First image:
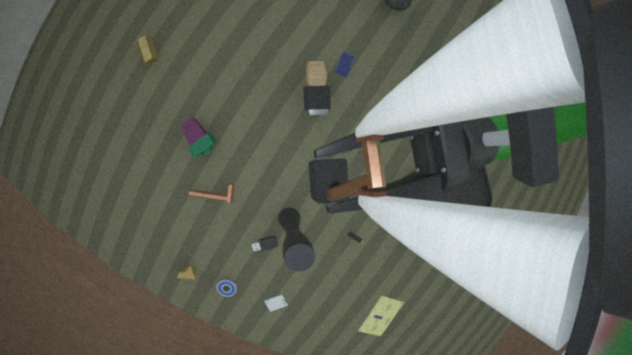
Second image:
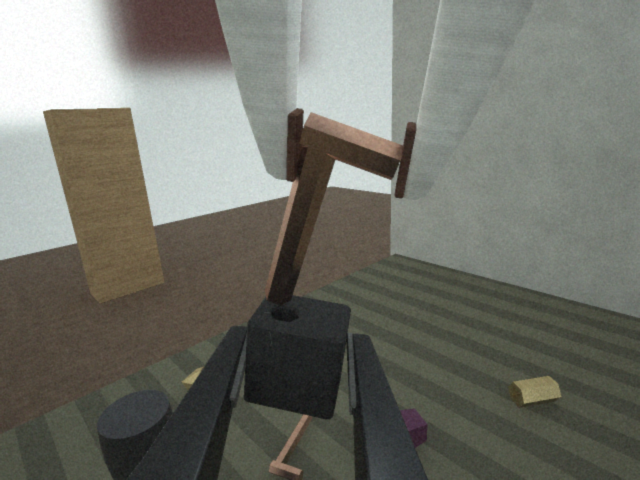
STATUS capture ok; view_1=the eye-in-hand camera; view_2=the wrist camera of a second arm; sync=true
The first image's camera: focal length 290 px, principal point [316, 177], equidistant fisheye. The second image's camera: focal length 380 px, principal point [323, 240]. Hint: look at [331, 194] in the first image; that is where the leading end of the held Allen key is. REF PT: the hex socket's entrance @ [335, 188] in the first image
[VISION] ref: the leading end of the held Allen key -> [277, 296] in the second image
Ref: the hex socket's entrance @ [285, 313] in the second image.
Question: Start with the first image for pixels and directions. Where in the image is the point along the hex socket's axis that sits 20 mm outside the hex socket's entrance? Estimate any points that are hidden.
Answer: [342, 190]
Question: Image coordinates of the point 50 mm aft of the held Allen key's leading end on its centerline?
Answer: [367, 182]
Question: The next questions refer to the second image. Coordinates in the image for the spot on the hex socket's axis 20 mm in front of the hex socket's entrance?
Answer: [289, 258]
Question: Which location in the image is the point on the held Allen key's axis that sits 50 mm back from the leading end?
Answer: [314, 168]
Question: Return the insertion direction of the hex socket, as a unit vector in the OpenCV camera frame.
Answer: [-0.11, 0.94, 0.32]
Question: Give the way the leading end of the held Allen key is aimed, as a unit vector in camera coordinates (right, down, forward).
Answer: [-0.27, 0.79, 0.55]
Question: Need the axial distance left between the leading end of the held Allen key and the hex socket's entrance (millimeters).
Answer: 3.5 mm
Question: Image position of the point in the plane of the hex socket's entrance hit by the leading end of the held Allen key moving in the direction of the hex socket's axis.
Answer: [276, 305]
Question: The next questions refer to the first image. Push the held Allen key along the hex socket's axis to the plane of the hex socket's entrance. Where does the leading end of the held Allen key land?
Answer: [330, 194]
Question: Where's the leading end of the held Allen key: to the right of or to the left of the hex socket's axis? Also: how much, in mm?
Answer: left, 3.8 mm
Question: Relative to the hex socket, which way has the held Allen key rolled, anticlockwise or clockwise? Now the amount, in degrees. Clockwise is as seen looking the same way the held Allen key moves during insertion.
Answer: clockwise, 1°
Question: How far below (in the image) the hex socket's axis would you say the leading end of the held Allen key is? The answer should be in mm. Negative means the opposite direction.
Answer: +4.4
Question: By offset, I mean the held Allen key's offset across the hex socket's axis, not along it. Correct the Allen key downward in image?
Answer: No
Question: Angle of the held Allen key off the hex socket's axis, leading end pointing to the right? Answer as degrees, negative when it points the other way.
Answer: -13
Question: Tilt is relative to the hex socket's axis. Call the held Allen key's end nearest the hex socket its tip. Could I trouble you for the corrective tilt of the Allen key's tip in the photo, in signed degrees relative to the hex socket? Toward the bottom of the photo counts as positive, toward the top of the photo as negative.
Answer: -13°
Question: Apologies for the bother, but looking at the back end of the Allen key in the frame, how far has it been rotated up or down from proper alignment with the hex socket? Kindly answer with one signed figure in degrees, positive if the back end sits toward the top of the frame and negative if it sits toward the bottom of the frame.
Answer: +13°
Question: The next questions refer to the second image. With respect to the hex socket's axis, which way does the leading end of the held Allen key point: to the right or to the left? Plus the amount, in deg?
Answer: left, 9°
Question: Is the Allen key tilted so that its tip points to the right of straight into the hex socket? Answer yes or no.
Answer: no
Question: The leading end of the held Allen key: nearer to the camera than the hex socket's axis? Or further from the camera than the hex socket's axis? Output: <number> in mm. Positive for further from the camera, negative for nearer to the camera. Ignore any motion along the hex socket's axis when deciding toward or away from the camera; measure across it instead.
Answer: +5.0
